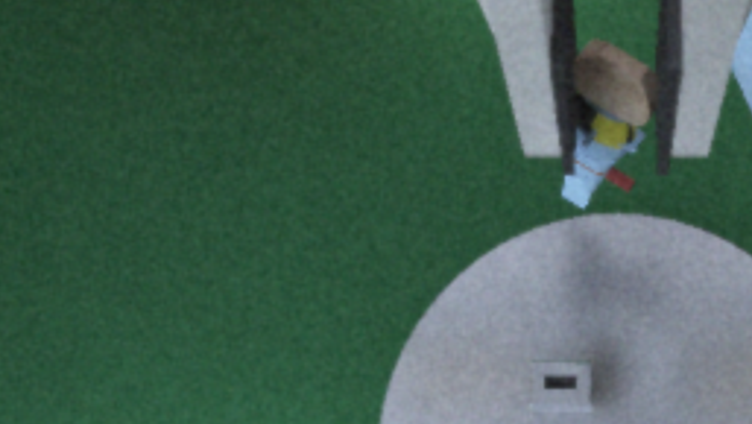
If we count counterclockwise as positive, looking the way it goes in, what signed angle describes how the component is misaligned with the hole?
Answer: -31°

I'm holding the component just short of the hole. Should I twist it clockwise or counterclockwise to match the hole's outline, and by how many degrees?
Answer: Counterclockwise, 31 degrees.

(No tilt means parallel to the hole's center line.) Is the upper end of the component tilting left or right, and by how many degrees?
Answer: Right, 9 degrees

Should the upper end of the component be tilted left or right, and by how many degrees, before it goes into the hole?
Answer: Left, 9 degrees

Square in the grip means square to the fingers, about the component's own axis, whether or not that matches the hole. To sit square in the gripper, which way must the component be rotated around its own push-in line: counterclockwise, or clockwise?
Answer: It must be rotated counterclockwise, by 31 degrees.

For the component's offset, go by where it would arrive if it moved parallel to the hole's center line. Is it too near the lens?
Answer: No

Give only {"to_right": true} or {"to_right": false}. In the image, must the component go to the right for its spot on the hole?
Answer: {"to_right": false}

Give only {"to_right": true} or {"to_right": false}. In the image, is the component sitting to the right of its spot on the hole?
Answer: {"to_right": true}
